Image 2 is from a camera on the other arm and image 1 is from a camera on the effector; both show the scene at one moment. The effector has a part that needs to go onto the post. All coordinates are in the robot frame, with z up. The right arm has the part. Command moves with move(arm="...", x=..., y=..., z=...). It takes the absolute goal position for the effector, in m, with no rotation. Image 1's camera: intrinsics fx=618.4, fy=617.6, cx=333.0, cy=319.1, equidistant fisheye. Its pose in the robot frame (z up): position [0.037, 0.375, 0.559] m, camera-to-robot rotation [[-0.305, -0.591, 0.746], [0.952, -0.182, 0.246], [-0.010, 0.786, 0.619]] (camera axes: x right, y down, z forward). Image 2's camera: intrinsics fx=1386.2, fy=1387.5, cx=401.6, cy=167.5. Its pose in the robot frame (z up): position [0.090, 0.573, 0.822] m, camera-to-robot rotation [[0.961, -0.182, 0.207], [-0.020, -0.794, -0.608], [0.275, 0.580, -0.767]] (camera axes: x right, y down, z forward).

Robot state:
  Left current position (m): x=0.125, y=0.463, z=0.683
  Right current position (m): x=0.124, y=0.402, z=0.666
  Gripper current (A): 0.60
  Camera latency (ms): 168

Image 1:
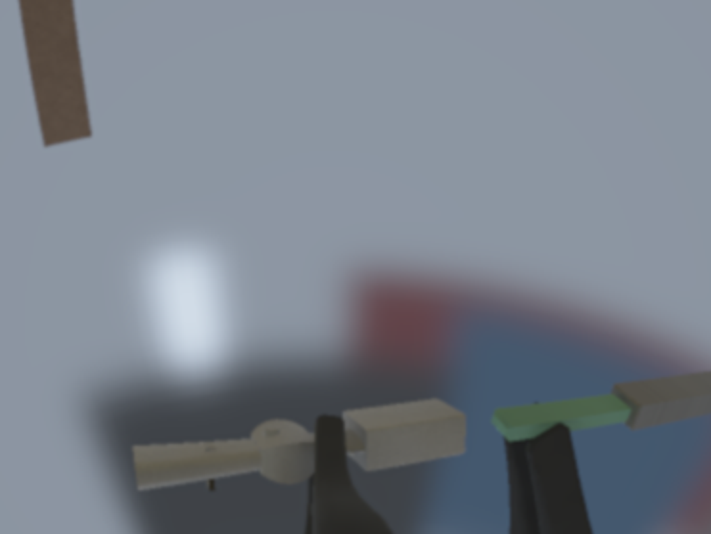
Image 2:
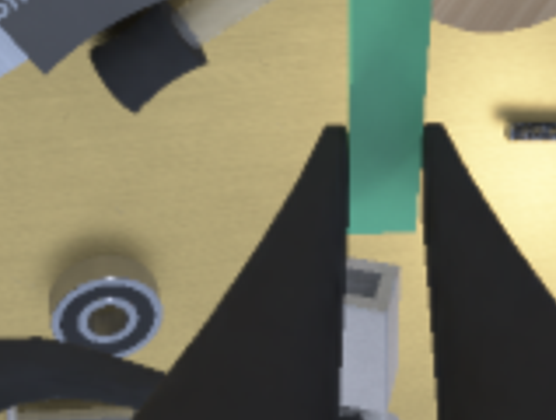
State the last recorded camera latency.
168 ms
